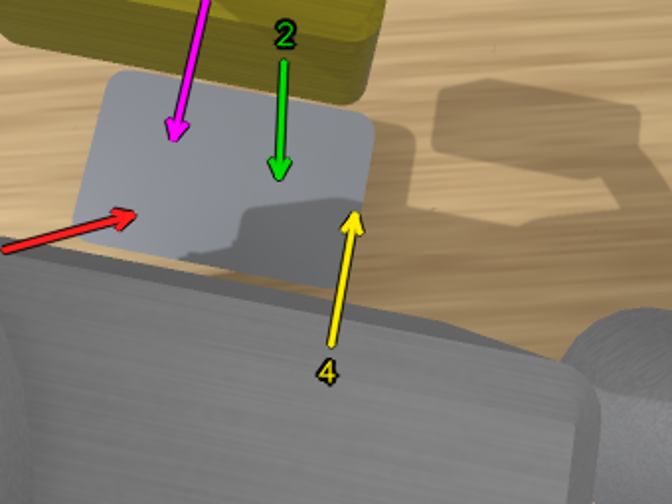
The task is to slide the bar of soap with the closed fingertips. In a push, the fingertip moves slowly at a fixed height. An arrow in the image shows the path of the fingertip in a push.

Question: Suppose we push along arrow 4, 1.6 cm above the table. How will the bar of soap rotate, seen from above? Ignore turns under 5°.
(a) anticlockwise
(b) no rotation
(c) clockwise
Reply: a
